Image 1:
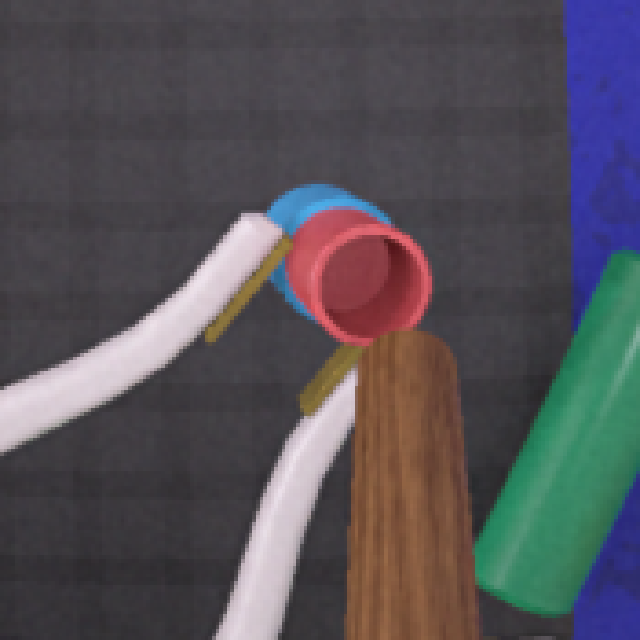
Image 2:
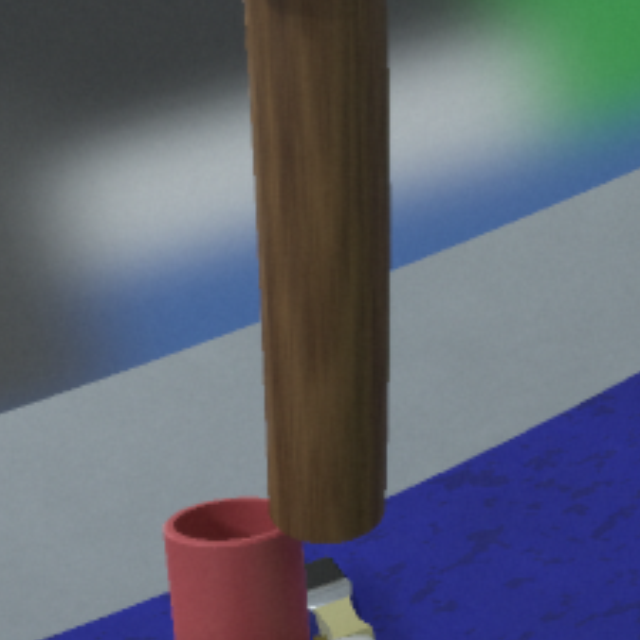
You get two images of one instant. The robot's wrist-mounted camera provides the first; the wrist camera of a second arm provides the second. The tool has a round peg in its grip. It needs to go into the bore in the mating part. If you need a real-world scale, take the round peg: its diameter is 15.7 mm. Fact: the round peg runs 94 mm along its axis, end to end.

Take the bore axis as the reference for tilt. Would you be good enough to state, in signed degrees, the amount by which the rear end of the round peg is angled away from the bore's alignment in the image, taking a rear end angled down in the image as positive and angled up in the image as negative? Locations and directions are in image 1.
+15°
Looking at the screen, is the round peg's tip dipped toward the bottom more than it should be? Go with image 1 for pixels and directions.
No
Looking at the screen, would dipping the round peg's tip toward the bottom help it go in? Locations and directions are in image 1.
Yes
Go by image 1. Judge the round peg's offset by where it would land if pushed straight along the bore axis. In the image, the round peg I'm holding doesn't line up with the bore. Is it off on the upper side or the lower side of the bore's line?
lower
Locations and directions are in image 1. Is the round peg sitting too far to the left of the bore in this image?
No
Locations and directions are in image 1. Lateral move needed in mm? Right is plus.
-5.1 mm
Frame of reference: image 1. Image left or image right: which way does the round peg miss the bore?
Image right
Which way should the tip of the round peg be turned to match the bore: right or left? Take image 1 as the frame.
Left
